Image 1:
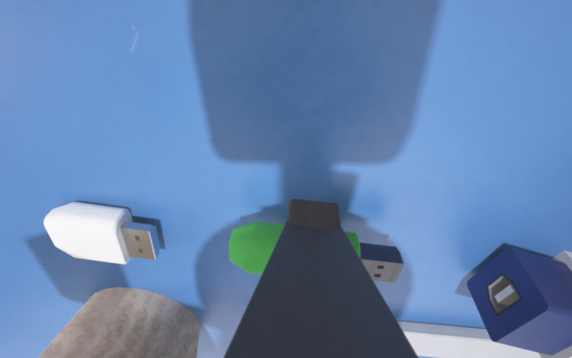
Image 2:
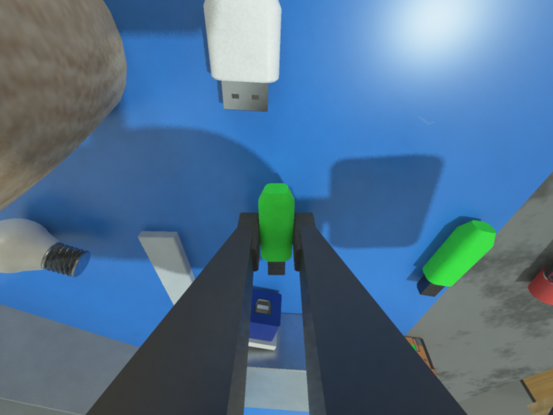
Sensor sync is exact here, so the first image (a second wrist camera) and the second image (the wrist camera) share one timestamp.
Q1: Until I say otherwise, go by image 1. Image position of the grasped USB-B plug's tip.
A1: [396, 263]

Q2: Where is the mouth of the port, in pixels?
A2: [501, 293]

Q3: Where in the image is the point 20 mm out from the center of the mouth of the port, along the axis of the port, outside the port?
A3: [440, 277]

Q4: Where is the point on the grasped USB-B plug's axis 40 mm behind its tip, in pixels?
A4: [256, 247]

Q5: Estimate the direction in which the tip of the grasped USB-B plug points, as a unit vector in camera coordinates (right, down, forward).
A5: [0.99, 0.11, -0.02]

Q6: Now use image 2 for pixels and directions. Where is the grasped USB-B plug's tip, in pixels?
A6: [276, 269]

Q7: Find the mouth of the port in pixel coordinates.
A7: [263, 306]

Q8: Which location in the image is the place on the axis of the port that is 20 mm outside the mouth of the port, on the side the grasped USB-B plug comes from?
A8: [270, 286]

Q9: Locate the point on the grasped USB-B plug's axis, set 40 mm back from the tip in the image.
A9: [276, 203]

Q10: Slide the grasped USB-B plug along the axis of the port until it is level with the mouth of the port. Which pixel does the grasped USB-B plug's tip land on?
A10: [263, 305]

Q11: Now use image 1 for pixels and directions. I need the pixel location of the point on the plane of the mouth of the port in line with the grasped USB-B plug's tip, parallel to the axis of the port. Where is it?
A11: [500, 290]

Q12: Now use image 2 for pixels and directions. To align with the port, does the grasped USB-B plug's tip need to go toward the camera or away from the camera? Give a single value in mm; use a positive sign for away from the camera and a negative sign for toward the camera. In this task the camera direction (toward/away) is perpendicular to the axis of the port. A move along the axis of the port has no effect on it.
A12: -1

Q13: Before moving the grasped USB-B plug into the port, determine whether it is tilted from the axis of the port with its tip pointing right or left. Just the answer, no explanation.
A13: right
